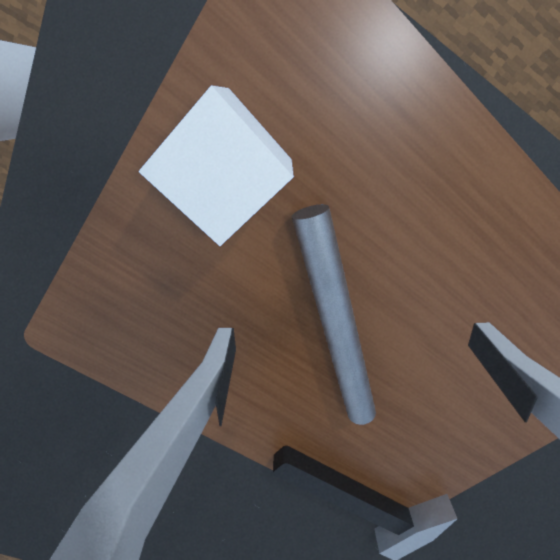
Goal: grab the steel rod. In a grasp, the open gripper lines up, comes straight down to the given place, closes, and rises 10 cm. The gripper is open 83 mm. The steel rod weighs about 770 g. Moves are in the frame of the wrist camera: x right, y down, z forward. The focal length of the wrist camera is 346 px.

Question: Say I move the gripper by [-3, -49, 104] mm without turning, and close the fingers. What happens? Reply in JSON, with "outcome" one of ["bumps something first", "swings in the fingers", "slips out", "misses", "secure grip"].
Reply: {"outcome": "slips out"}

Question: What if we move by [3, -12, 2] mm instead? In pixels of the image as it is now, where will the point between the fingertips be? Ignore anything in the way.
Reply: [360, 301]

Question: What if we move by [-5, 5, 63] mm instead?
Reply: [318, 326]

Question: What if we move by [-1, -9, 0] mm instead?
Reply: [349, 311]

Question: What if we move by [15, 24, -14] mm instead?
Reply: [407, 422]

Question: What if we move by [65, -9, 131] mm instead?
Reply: [404, 295]

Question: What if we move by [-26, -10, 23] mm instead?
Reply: [278, 305]

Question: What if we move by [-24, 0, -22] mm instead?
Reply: [285, 349]

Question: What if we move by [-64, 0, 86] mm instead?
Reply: [215, 313]
